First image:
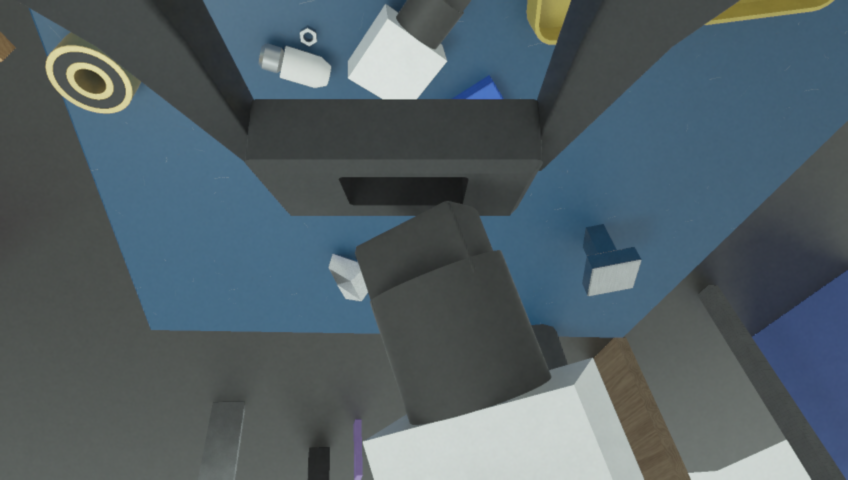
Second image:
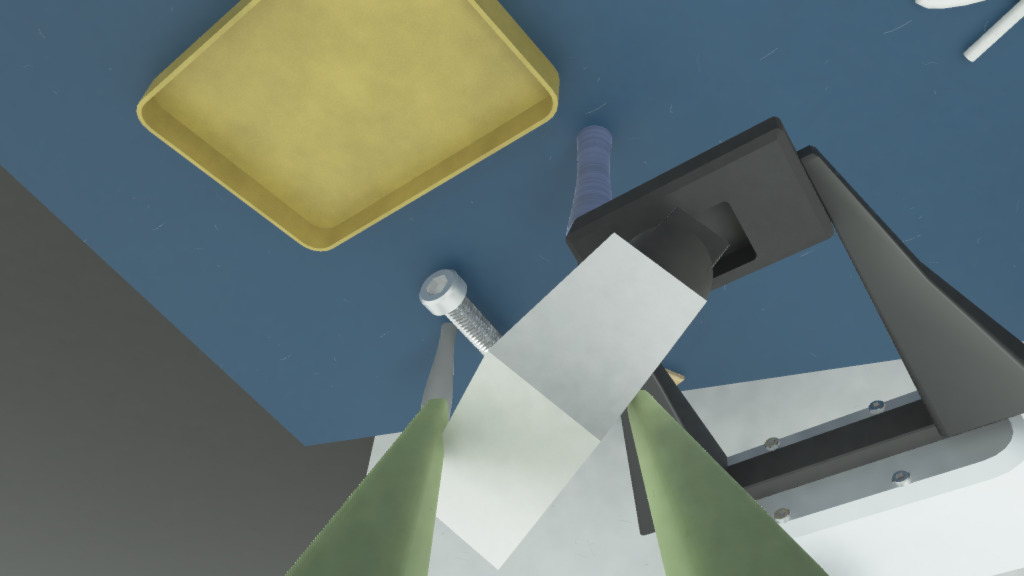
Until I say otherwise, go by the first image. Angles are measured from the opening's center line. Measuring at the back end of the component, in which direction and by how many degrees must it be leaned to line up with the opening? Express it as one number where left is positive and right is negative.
+20°

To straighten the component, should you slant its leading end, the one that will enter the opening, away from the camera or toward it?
away

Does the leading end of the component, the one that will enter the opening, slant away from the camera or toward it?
toward

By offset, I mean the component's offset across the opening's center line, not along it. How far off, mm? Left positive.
-2.3 mm

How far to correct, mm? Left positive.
2.3 mm

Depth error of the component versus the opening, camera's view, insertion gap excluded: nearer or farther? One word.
farther
